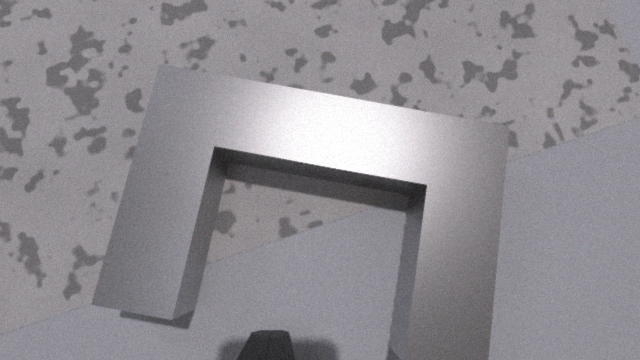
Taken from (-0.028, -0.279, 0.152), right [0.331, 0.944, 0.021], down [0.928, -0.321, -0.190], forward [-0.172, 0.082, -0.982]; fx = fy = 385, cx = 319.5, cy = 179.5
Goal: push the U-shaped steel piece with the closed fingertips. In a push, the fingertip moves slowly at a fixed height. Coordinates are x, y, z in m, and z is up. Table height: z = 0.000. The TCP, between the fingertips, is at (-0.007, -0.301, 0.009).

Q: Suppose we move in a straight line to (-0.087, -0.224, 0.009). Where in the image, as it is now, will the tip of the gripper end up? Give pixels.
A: (392, 68)

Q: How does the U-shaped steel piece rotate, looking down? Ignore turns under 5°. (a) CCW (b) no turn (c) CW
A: a

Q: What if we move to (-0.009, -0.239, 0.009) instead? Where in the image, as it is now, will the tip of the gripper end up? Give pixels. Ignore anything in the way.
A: (432, 268)

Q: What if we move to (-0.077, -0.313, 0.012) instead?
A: (182, 160)
